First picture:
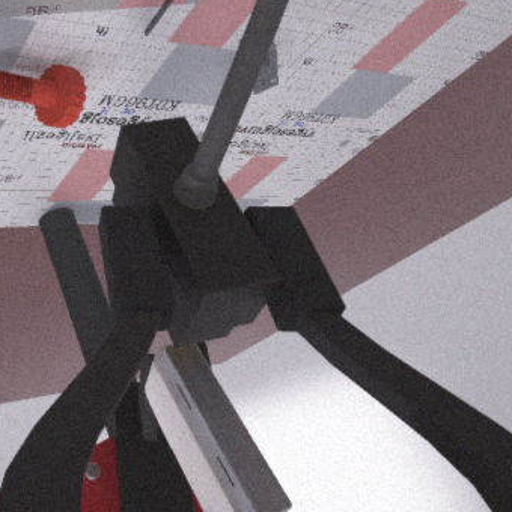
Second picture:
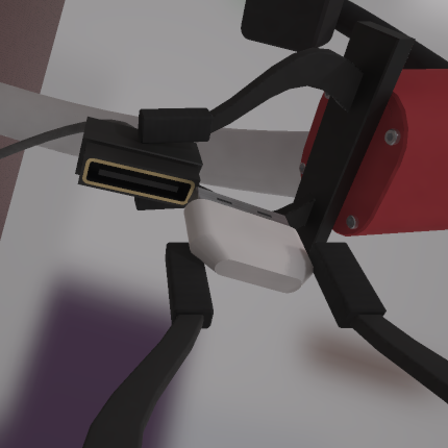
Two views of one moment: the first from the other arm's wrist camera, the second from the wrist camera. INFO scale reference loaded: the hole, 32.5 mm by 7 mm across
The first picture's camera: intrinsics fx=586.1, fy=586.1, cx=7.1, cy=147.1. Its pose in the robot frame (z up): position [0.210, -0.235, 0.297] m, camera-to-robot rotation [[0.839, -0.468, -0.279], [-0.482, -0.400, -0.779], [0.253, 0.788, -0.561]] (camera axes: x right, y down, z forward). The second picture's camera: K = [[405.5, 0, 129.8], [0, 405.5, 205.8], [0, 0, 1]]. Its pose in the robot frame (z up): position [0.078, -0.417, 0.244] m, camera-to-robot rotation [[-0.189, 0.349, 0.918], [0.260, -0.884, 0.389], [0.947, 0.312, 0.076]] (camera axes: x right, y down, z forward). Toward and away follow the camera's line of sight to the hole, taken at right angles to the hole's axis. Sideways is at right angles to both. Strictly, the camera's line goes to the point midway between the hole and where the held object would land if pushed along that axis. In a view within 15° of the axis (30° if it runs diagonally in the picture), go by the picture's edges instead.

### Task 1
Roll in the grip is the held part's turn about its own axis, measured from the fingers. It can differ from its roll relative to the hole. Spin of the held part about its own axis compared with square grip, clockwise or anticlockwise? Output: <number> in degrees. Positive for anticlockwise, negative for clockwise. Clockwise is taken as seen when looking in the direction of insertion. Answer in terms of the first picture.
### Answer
-21
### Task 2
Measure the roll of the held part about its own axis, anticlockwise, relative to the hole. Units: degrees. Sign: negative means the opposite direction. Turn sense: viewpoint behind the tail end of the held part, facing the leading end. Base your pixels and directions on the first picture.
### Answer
-7
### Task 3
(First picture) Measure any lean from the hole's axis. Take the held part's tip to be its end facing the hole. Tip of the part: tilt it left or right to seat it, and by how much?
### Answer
Right by 4°
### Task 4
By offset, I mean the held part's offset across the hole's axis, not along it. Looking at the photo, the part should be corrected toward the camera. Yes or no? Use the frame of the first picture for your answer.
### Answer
No
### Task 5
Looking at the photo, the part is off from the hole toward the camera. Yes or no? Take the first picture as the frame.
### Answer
Yes
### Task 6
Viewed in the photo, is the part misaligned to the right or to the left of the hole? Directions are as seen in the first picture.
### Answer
Right
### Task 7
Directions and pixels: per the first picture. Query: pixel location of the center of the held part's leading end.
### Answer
(223, 420)
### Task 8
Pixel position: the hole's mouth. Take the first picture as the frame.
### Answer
(164, 262)
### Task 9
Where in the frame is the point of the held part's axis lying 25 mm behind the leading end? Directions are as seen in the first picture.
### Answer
(197, 460)
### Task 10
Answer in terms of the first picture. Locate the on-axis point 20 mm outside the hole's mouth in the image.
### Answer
(145, 307)
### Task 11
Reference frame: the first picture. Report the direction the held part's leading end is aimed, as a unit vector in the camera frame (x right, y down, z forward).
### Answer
[-0.05, -0.69, -0.72]
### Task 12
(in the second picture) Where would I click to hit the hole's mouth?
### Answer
(139, 182)
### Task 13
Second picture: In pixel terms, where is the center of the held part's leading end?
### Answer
(236, 208)
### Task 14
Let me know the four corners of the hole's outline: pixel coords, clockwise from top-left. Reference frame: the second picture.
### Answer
(90, 160), (192, 184), (184, 202), (85, 180)
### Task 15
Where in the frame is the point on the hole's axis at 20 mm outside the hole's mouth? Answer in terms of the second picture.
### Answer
(140, 220)
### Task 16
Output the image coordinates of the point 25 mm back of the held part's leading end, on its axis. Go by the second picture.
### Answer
(256, 269)
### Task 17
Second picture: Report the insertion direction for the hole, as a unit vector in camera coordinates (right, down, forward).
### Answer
[0.00, -0.57, 0.82]
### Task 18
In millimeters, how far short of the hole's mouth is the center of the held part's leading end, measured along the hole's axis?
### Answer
3.9 mm
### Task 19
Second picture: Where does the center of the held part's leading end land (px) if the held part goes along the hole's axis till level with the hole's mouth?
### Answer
(234, 201)
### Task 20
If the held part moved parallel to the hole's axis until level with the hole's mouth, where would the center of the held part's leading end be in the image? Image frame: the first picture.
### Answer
(229, 412)
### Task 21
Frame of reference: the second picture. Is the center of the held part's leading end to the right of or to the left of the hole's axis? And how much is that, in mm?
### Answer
right, 27.9 mm
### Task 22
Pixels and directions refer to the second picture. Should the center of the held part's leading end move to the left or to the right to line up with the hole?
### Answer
left
